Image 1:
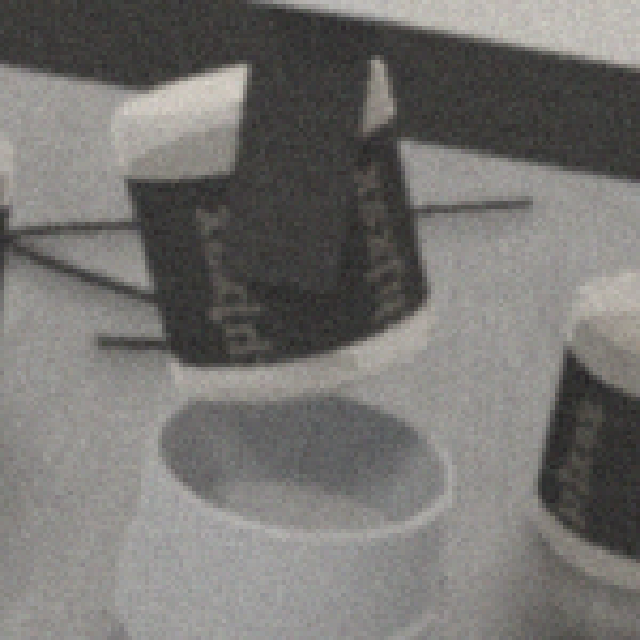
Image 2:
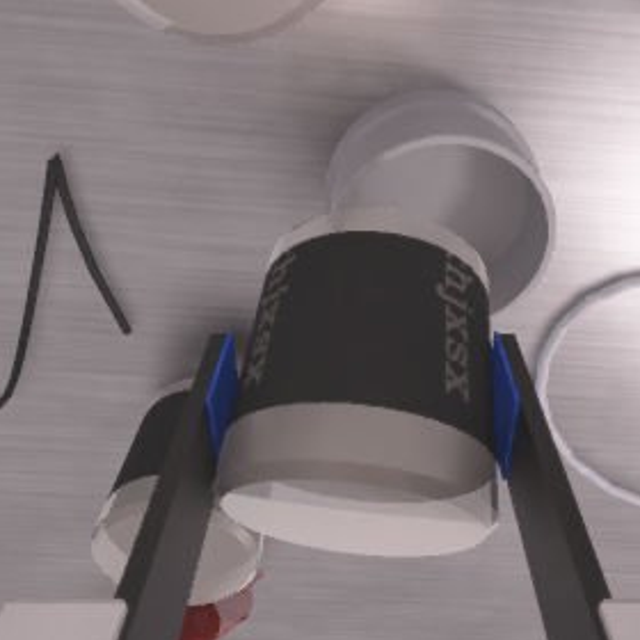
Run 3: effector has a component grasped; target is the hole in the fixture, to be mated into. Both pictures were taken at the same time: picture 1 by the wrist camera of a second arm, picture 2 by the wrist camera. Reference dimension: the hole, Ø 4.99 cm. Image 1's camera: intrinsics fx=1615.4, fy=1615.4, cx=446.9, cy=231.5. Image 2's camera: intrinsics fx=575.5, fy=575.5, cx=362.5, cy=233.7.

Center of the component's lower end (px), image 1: (308, 358)
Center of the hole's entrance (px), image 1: (304, 454)
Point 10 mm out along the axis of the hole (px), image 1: (313, 402)
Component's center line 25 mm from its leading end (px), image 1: (278, 225)
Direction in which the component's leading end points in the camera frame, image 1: [0.19, 0.95, 0.25]
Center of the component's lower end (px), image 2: (377, 274)
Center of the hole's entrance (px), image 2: (442, 244)
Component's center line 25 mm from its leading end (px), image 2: (367, 378)
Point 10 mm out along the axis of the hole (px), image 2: (447, 266)
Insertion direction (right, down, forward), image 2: [0.00, -0.48, 0.88]
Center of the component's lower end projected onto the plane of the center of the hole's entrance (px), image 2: (376, 250)
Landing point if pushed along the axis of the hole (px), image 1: (300, 412)
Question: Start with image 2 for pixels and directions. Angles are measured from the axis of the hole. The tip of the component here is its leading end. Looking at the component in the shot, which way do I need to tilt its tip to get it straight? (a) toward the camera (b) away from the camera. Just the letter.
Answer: b
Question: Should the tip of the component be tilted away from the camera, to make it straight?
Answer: Yes
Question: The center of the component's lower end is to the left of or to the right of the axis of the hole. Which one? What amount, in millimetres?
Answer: 16 mm left
